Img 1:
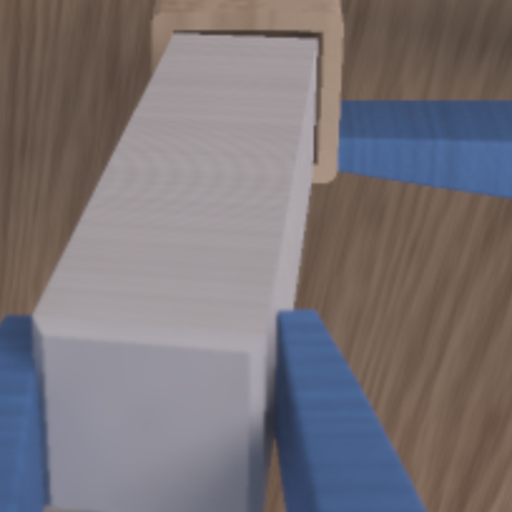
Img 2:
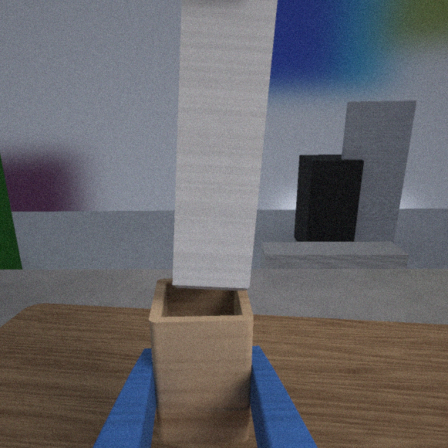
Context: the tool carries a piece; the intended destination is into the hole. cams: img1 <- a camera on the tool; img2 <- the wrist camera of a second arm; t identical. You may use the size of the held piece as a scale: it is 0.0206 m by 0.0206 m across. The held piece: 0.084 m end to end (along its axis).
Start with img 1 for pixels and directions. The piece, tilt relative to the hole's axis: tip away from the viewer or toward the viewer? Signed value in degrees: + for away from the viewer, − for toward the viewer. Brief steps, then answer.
If it were straight, the piece would be seen about 25° from end-on
It's seen about 22° from end-on
Its rear end leans 25 - 22 = 3° toward the viewer, so its tip points away from the viewer
Answer: +3
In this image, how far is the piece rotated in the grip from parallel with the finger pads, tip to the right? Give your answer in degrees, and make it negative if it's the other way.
+10
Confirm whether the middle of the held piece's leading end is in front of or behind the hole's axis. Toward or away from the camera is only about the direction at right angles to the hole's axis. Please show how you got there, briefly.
Img 1: tip at (244,100), hole at (246,99)
Img 2: tip at (209,278), hole at (200,297)
Let g be the gap along the axis, d the offset away from img 1's camera, and s the offset to the right in img 1
s ≈ -0.2 mm
In img 1 it looks 0.1 mm out along the axis: 0.42 g + 0.91 d = 0.1
In img 2 it looks 5.4 mm out along the axis: 0.89 g - 0.45 s = 5.4
Solving: g = 6.0 mm, d = -2.6 mm
Answer: In front
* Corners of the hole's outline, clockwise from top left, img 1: (172,32), (321,33), (316,164), (174,162)
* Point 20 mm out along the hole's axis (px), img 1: (244,160)
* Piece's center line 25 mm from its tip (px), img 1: (224,168)
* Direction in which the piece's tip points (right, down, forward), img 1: [0.19, -0.37, 0.91]
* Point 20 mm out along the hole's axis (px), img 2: (199,232)
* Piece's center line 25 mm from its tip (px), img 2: (215,191)
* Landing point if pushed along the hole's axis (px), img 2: (209,296)
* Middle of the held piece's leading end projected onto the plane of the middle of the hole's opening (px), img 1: (245,83)
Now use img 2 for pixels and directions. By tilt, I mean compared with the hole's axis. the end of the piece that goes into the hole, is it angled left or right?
left
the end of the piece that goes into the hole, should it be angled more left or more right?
right
